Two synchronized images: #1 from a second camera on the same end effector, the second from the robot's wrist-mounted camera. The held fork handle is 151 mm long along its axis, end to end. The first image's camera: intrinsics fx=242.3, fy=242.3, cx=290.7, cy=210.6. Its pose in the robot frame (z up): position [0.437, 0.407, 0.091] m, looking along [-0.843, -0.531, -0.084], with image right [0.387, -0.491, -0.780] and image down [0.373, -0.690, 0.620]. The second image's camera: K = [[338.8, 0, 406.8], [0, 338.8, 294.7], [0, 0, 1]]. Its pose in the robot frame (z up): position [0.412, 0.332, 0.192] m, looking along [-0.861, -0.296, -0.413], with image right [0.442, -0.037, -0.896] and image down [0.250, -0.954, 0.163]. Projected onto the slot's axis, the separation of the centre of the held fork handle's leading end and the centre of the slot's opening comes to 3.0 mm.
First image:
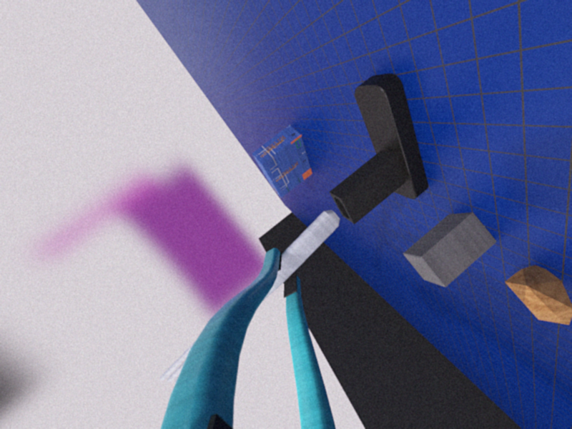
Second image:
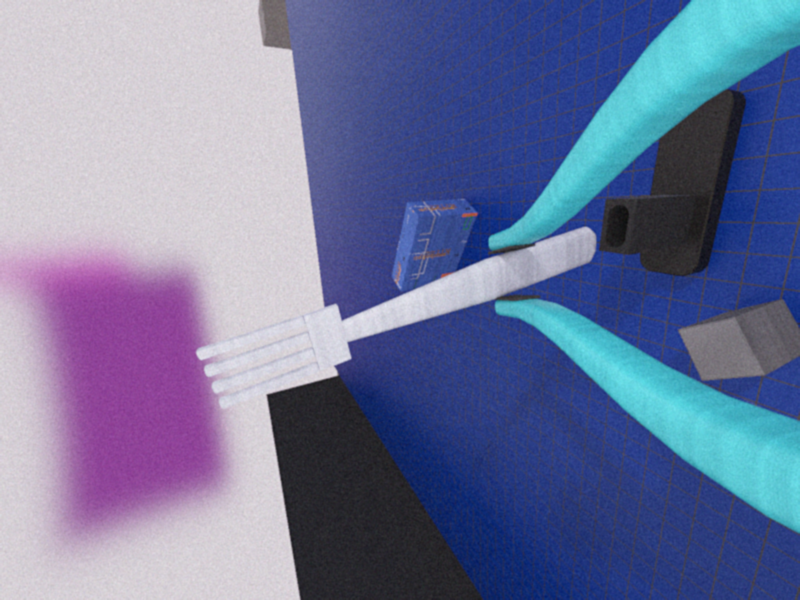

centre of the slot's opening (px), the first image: [341, 208]
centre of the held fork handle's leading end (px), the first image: [335, 214]
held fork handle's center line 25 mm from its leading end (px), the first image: [308, 241]
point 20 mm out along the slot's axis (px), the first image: [316, 228]
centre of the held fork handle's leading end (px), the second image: [591, 243]
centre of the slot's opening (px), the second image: [616, 226]
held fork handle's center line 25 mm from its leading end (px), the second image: [549, 258]
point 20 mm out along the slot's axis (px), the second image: [583, 230]
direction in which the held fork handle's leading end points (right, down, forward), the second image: [0.88, -0.30, 0.37]
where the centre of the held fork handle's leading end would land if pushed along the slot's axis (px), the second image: [596, 242]
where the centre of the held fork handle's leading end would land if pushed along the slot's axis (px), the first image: [339, 211]
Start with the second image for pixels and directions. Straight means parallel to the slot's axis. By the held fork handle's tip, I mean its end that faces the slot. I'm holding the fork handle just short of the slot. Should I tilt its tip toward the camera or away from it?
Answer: Away from the camera.
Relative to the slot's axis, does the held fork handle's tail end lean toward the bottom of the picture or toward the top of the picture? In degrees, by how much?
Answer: 8° down
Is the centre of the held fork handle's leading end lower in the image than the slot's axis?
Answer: yes
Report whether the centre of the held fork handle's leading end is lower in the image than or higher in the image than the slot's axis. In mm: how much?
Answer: 5.4 mm lower
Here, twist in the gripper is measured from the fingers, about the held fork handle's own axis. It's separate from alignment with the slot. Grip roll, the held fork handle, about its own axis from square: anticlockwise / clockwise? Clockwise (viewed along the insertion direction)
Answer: clockwise
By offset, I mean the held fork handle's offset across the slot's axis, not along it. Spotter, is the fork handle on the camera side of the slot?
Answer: No
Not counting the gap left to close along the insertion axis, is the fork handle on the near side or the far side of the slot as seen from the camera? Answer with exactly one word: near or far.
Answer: far
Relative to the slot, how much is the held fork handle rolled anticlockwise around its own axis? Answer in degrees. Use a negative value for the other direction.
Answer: -1
